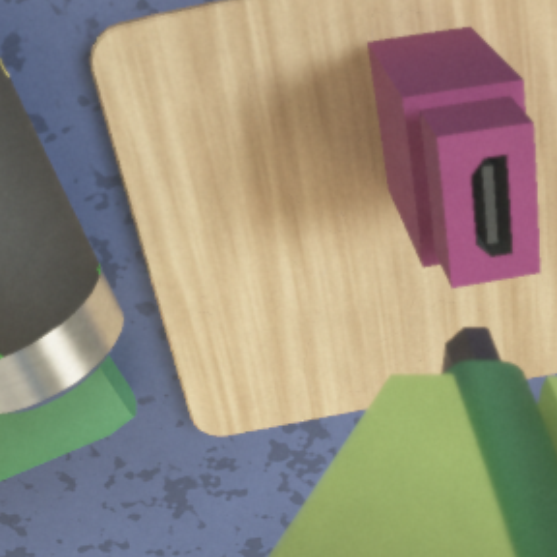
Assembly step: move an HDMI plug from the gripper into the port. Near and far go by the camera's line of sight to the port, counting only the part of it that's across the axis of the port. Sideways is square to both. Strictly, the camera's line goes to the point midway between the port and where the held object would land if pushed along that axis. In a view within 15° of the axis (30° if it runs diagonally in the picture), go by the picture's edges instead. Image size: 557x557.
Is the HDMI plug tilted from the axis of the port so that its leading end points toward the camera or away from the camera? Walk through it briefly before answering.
Leading end at (459, 381)
10 mm back along its center line: (476, 434)
If it were straight, that would be at (482, 438)
The difference has a component of 5.5 px toward the camera
At about 7.36 px/mm, that's 5.5 / 7.36 = 0.7 mm
Its tail end leans asin(0.7 / 10) = 4° that way, so its leading end points away from the camera
=> Away

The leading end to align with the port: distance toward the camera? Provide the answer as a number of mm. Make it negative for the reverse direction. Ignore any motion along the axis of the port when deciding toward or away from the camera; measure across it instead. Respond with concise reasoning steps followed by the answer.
Leading end at (459, 381), port at (492, 208)
Gap along the axis ≈ 25.3 mm
Pushed straight in, it lands at (413, 269)
Its miss has a component of 19.2 px away from the camera
Scale that way ≈ 6.67 px/mm
Offset = 19.2 / 6.67 = 2.9 mm
=> 2.9

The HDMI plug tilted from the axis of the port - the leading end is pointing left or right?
Right

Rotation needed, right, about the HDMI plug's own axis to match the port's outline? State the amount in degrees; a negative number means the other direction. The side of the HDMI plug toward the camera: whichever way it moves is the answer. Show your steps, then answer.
Across its leading end, its midline runs from (439, 381) to (479, 381)
Matched to the port, that would run from (439, 384) to (479, 378)
So it's rolled about 11° right
=> -11

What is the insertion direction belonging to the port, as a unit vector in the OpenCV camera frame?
[-0.07, -0.65, 0.76]

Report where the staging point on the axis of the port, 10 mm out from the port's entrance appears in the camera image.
(514, 244)

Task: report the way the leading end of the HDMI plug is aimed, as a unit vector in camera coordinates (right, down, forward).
[0.00, -0.61, 0.79]

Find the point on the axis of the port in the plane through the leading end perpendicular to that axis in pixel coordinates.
(554, 311)
